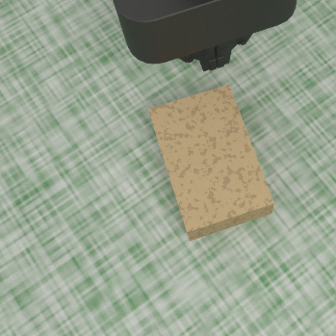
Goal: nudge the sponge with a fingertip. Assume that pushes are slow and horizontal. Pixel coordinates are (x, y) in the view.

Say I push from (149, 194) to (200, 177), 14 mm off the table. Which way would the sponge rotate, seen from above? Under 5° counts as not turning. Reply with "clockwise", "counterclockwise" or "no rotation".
counterclockwise
